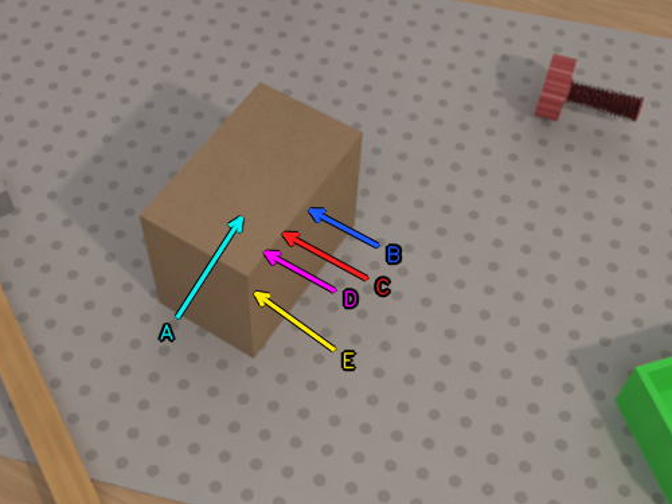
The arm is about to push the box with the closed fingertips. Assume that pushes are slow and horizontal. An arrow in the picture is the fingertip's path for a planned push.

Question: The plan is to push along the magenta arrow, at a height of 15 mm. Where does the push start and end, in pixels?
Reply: From [333, 290] to [266, 253]

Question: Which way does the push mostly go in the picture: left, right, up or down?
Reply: left

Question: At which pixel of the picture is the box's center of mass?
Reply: [256, 220]

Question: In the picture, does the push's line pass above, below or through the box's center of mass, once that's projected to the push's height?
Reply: Through it

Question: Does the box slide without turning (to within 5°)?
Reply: Yes
